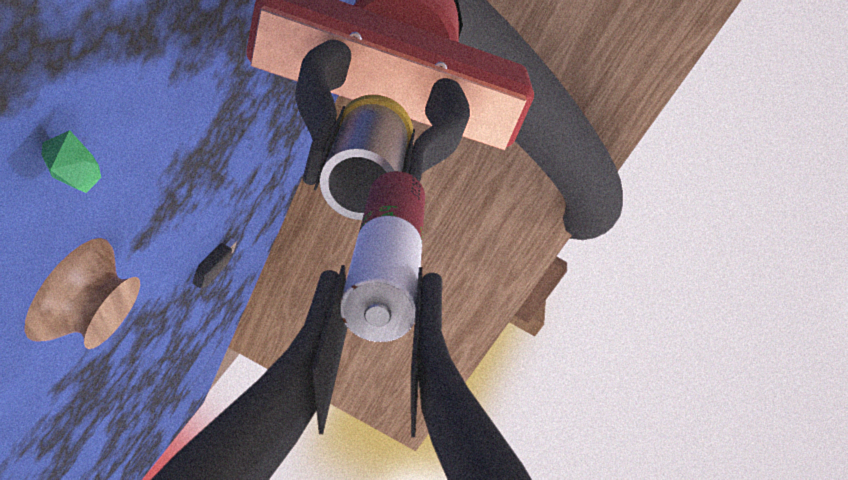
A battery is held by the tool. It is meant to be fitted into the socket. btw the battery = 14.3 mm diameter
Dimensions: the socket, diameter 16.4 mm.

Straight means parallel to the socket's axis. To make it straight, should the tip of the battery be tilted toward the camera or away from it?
The tip should be tilted 3.2° toward the camera.
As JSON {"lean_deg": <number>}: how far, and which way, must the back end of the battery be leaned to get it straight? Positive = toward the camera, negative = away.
{"lean_deg": -3.2}
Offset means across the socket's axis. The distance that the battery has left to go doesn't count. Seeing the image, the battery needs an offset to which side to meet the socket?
The left
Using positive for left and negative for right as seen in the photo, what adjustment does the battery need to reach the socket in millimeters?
+10.0 mm
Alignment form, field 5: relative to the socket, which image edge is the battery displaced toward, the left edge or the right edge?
Right edge
